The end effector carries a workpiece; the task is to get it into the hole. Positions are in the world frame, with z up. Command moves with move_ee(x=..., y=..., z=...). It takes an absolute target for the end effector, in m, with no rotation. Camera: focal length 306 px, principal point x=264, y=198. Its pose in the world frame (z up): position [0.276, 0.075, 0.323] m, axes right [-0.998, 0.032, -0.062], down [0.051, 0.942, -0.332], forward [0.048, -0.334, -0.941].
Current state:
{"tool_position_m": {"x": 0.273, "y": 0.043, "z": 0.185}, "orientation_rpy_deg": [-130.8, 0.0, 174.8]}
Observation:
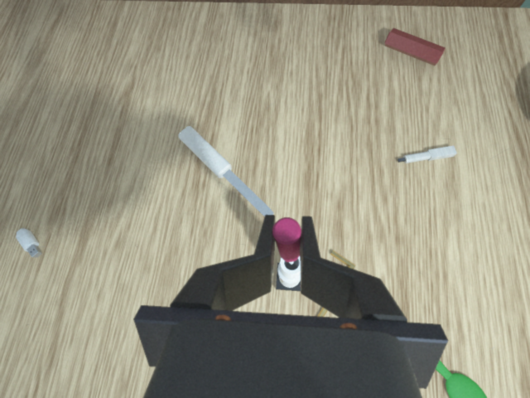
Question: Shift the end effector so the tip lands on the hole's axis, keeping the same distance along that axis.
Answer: move_ee(x=0.273, y=0.042, z=0.185)
